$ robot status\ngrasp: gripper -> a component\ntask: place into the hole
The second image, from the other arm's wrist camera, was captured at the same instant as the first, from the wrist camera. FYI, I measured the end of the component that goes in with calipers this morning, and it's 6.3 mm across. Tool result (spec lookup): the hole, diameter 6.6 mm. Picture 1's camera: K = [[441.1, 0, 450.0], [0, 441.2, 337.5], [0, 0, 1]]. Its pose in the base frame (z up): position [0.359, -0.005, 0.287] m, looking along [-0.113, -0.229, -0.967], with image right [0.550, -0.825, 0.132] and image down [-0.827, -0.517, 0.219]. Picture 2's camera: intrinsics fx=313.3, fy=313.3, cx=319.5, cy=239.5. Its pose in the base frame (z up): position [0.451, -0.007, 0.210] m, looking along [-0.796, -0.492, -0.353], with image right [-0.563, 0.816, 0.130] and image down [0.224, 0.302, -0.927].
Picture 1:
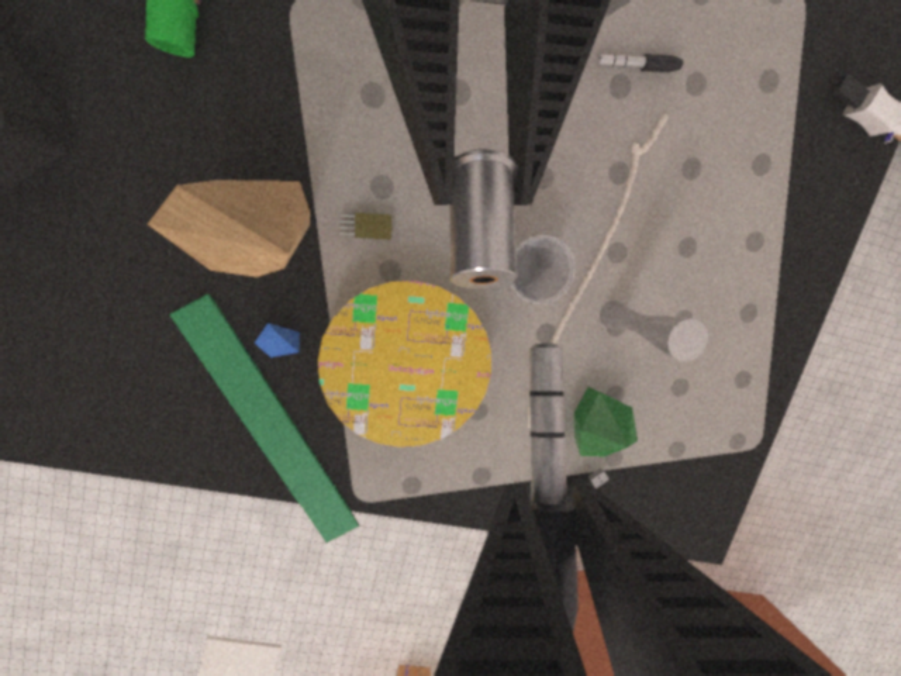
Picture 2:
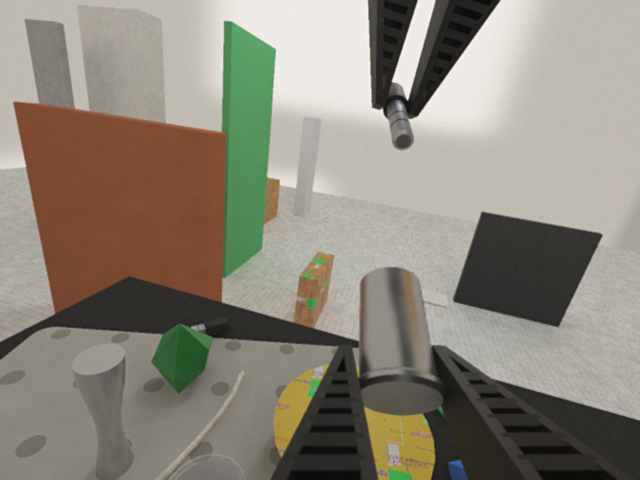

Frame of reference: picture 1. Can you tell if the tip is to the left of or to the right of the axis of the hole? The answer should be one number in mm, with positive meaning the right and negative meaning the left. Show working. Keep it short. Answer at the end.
Tip at (545, 344), hole at (483, 279)
Gap along the axis ≈ 24.0 mm
Pushed straight in, it lands at (538, 227)
Its miss has a component of 55.7 px to the right
Scale that way ≈ 4.15 px/mm
Offset = 55.7 / 4.15 = 13.4 mm
So: 13.4
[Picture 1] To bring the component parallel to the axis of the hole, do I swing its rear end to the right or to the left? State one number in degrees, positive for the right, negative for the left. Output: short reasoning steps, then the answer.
Tip at (545, 344)
30 mm back along its center line: (549, 505)
If it were straight, that would be at (553, 506)
The difference has a component of 4.2 px to the left
At about 5.55 px/mm, that's 4.2 / 5.55 = 0.8 mm
Its rear end leans asin(0.8 / 30) = 2° that way, so its tip points to the right
So: 2
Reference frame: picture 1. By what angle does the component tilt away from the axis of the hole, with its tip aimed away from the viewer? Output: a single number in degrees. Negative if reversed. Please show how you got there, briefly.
If it were straight, the component would be seen about 82° from end-on
It's seen about 84° from end-on
Its rear end leans 84 - 82 = 2° away from the viewer, so its tip points toward the viewer
So: -2
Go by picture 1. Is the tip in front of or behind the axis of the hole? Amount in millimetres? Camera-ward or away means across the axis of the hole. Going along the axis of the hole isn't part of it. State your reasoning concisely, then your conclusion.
Picture 1: tip at (545, 344), hole at (483, 279)
Picture 2: tip at (403, 141), hole at (389, 286)
Let g be the gap along the axis, d the offset away from picture 1's camera, and s the offset to the right in picture 1
s ≈ 13.4 mm
In picture 1 it looks 12.9 mm out along the axis: 0.96 g + 0.29 d - 0.02 s = 12.9
In picture 2 it looks 41.5 mm out along the axis: 0.77 g - 0.53 d + 0.35 s = 41.5
Solving: g = 24.1 mm, d = -34.4 mm
So: 34.4 mm in front
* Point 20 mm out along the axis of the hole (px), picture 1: (485, 349)
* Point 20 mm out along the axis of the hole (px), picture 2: (385, 243)
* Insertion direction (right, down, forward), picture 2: [-0.10, 0.67, -0.73]
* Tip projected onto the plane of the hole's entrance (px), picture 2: (413, 186)
